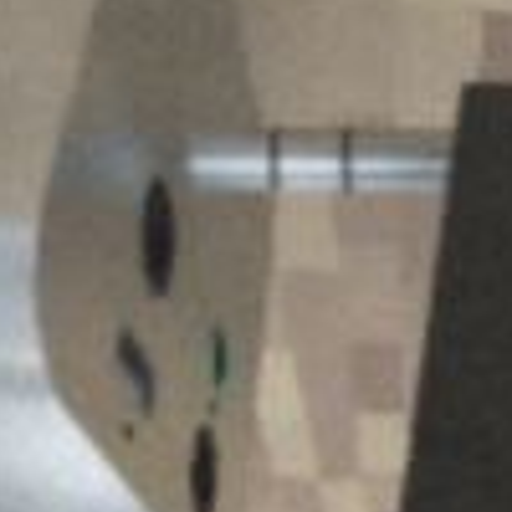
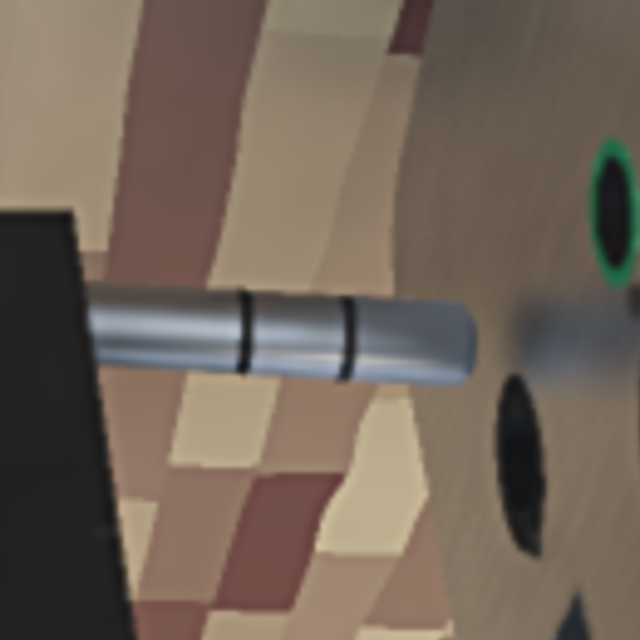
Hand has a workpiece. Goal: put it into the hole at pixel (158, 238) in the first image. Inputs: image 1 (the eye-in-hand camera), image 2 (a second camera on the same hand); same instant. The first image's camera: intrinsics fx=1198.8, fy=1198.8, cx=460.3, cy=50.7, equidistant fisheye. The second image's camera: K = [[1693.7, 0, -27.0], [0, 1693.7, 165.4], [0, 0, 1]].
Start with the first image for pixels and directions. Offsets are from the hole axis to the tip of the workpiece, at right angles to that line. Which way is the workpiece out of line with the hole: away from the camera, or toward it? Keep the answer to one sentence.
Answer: It is out of line away from the camera.
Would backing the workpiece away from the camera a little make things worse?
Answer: Yes
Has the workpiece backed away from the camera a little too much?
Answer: Yes
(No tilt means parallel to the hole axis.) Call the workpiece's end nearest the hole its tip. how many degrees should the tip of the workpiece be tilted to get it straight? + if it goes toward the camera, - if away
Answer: -5°
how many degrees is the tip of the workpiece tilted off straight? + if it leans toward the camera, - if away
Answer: +5°
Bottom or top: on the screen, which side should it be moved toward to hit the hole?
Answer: bottom
